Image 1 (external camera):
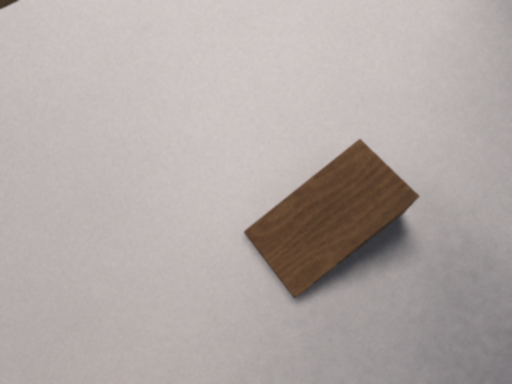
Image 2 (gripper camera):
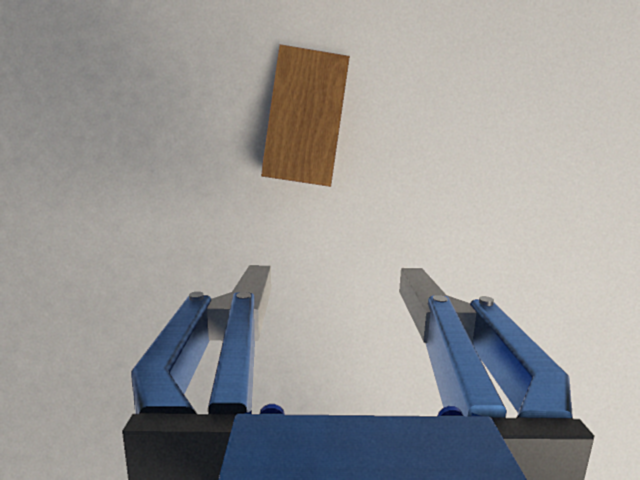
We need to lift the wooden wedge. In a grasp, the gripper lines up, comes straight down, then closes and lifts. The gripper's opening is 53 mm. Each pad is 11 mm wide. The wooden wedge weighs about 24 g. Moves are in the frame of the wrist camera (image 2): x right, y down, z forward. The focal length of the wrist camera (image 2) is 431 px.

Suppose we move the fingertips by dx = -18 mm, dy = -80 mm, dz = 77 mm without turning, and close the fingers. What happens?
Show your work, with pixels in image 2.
Open fingertips: (255, 130) and (345, 132)
Their height above the table: 10 mm
Way in: clear.
The fingers overlap it by 7 mm from their tips.
Width at the pads: 41 mm
Once gripped, the pads press on it about 5° from head-on.
Weight: about 24 g
Center of mass: (303, 132), 1 mm horizontally from the middle of where it's gripped
The pads can hold that.
Answer: It's held firmly, and lifts cleanly.

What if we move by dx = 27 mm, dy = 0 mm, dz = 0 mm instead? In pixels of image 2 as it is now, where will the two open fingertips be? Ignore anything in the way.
(336, 278) and (465, 280)

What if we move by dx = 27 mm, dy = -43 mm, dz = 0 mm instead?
(335, 173) and (463, 176)

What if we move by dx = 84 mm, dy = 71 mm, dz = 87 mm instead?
(424, 381) and (510, 382)

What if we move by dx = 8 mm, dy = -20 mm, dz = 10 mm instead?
(292, 230) and (414, 232)

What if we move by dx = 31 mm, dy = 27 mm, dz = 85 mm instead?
(337, 310) and (424, 311)

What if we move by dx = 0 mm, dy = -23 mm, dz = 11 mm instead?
(274, 223) and (395, 225)

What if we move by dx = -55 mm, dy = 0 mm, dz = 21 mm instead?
(157, 274) and (272, 276)
